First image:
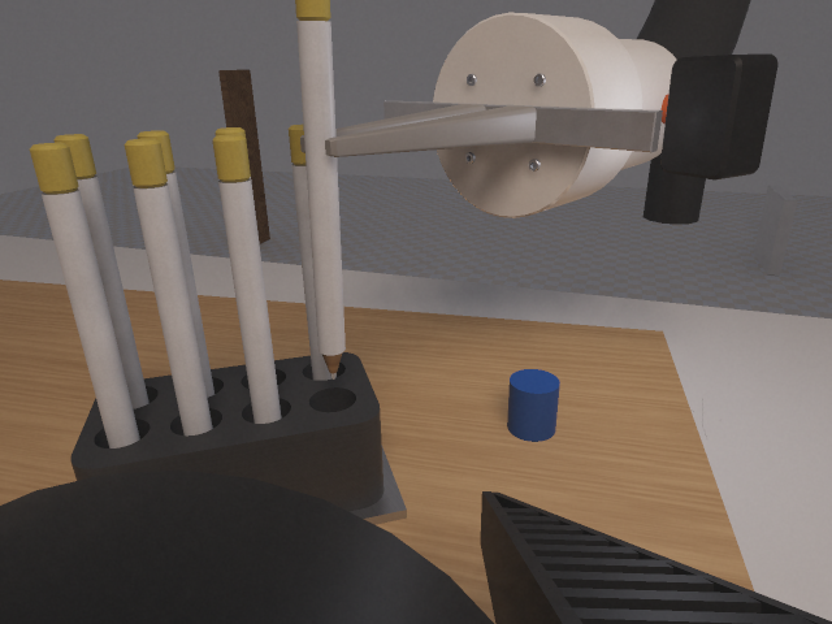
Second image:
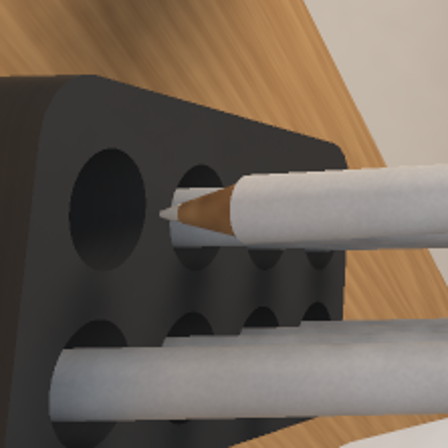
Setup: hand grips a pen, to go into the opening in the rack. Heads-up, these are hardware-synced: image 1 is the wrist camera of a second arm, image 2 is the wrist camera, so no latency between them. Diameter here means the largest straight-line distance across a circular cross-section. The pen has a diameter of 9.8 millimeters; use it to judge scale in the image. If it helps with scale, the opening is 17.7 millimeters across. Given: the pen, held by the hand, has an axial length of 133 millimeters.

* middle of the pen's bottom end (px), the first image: (333, 378)
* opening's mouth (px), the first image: (332, 399)
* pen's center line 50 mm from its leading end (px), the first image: (326, 250)
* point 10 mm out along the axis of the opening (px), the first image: (330, 376)
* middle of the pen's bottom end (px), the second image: (161, 214)
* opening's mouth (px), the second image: (109, 209)
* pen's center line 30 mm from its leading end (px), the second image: (368, 203)
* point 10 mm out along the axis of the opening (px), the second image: (178, 207)
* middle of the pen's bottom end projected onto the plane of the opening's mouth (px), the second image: (104, 215)
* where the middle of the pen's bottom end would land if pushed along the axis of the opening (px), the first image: (335, 397)

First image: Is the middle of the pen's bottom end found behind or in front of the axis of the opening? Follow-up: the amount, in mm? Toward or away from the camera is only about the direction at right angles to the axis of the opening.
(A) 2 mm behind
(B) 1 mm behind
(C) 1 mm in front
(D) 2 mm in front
B

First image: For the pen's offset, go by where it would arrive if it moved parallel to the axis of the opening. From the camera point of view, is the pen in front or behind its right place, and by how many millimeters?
Behind, 1 mm

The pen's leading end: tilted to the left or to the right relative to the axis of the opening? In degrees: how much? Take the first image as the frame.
left, 1°

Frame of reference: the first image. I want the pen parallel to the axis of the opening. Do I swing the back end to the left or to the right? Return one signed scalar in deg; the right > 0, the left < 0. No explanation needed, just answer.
-1

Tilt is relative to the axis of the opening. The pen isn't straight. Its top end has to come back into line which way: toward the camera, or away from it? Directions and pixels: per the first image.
away

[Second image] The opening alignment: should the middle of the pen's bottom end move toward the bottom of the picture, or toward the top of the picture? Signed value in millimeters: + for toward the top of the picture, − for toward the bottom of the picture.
1

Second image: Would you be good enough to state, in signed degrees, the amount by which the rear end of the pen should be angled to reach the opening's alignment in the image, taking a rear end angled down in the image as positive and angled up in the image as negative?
+2°
